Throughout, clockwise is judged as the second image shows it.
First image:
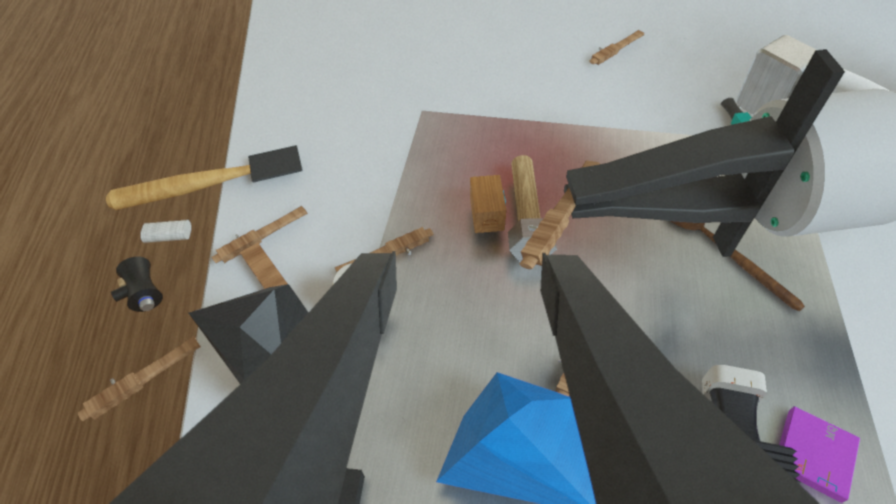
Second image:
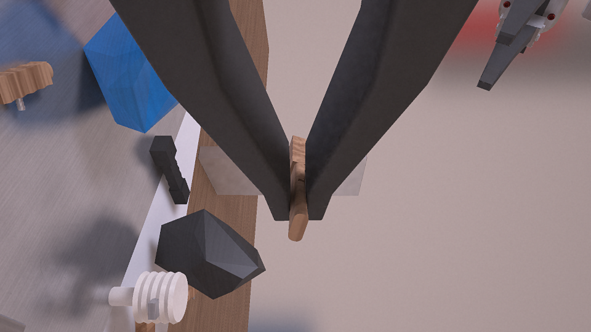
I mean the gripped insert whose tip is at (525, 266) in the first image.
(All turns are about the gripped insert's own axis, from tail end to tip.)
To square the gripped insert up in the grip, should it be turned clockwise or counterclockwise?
counterclockwise
